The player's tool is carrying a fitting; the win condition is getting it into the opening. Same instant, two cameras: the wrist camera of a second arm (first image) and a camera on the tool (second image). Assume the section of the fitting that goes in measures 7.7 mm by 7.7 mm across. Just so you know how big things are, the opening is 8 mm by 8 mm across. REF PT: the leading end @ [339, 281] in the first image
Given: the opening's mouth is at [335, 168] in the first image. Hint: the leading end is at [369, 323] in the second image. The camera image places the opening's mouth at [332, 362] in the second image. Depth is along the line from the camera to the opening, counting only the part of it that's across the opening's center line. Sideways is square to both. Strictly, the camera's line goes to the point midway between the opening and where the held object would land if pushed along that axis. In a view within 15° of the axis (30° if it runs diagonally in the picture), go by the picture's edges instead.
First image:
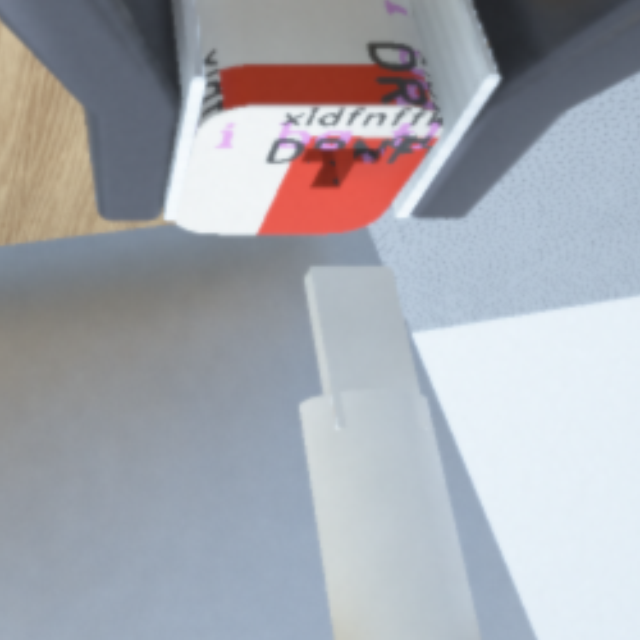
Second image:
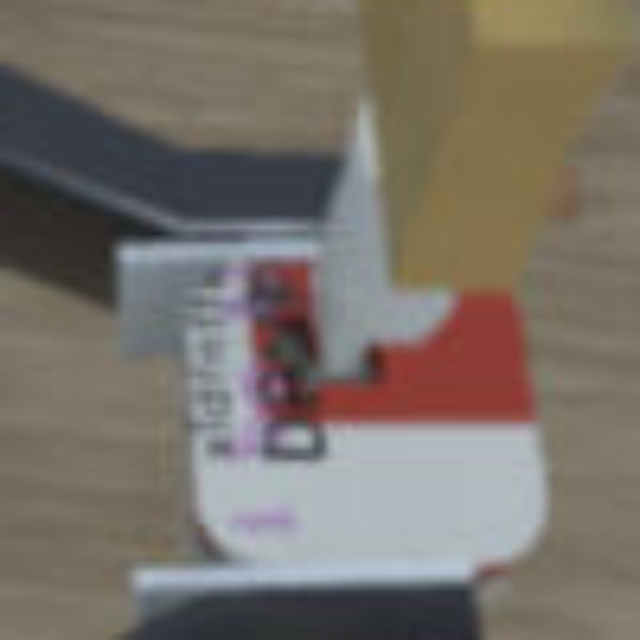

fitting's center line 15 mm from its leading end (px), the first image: [368, 438]
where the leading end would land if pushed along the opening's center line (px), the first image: [319, 175]
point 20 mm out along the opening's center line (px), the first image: [373, 357]
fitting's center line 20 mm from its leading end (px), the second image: [407, 214]
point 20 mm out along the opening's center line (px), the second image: [363, 265]
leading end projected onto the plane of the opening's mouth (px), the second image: [350, 379]
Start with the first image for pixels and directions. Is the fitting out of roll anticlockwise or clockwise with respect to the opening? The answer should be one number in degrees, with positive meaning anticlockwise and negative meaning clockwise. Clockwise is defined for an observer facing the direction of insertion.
0
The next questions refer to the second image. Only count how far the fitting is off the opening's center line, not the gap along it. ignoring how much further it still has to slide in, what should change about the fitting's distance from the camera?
make it farther
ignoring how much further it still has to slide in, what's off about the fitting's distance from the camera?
it's too close
